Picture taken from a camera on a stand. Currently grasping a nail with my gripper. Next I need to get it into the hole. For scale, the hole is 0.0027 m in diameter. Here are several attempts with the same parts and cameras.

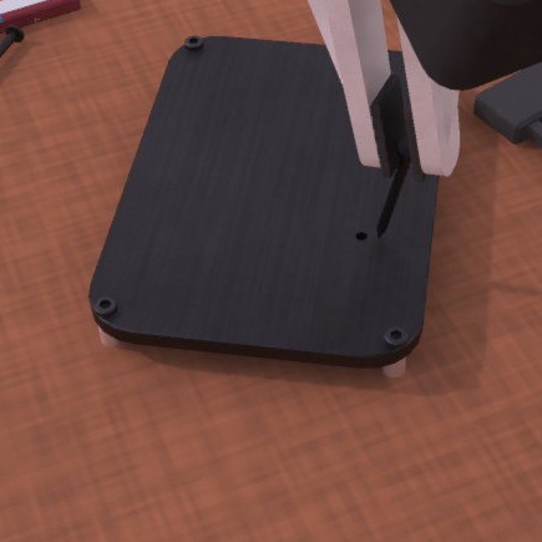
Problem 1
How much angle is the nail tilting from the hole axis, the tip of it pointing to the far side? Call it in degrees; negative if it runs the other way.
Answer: +5

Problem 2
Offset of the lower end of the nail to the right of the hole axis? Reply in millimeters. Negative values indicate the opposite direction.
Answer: +3.9

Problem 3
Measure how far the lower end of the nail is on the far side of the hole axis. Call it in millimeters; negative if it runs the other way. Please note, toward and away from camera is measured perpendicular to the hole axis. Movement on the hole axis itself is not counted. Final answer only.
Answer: -0.4

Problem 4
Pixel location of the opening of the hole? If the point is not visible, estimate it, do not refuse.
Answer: (361, 236)

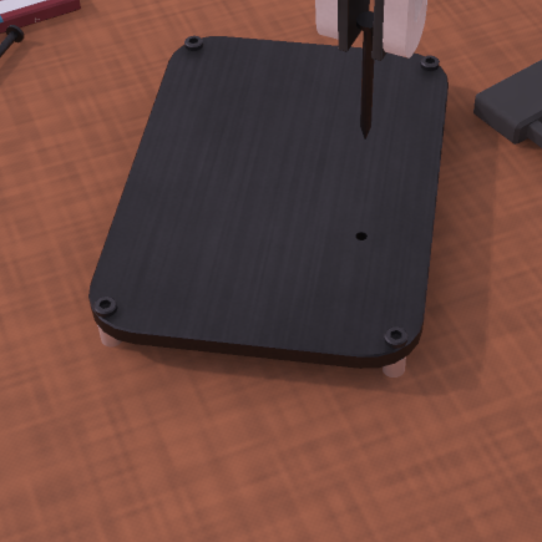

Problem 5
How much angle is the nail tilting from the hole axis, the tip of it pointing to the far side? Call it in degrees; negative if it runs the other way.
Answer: 0

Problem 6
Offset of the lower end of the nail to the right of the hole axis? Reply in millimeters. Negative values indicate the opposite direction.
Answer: 0.0

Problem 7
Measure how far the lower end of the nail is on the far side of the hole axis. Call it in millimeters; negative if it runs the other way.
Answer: 0.0

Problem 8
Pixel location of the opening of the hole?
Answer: (361, 236)

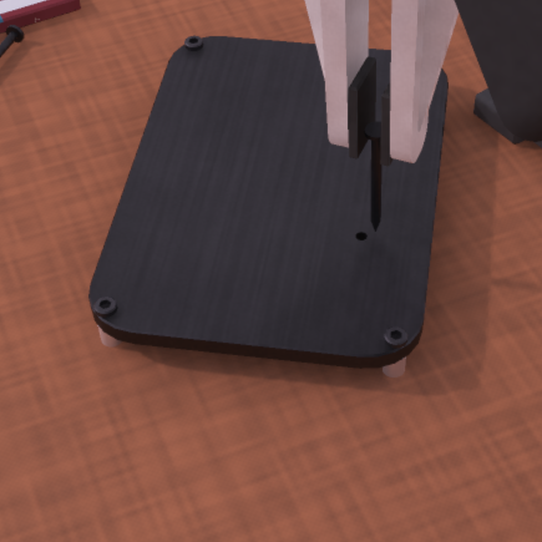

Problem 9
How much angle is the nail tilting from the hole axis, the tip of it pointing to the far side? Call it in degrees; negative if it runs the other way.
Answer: -1

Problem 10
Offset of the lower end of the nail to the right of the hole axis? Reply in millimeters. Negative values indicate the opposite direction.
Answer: +3.2

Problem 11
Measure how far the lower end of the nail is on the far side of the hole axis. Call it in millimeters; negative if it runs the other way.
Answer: +0.6

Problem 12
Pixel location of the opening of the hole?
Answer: (361, 236)
